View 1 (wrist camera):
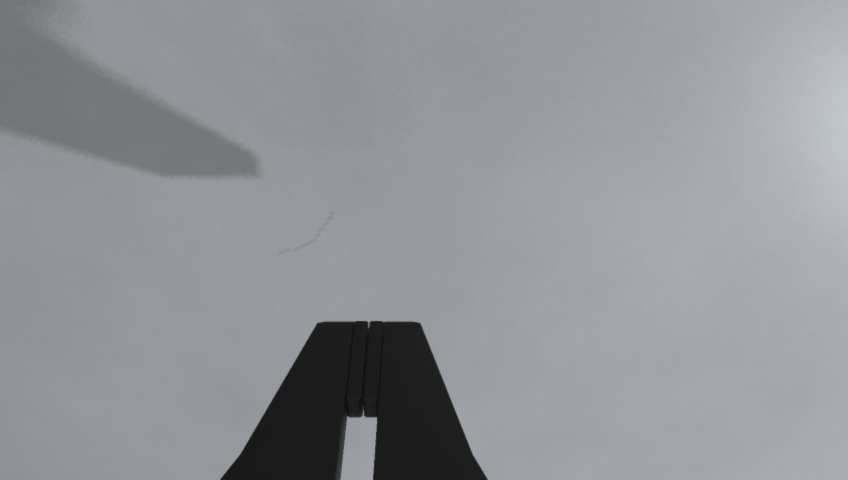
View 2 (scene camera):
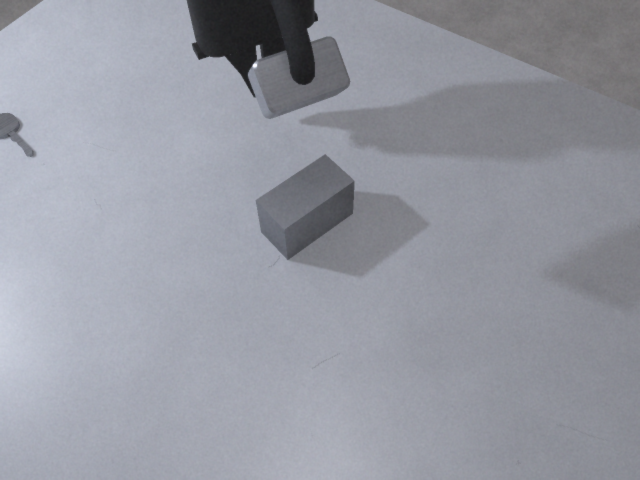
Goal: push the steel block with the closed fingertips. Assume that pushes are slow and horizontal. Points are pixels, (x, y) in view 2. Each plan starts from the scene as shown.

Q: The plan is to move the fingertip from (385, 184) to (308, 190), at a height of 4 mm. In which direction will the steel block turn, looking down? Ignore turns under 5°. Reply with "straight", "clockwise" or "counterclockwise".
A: counterclockwise

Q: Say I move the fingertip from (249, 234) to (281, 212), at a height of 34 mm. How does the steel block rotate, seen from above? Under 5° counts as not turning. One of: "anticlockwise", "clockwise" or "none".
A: none

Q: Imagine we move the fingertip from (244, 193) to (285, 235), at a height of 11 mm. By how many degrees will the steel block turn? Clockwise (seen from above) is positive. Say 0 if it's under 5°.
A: -35
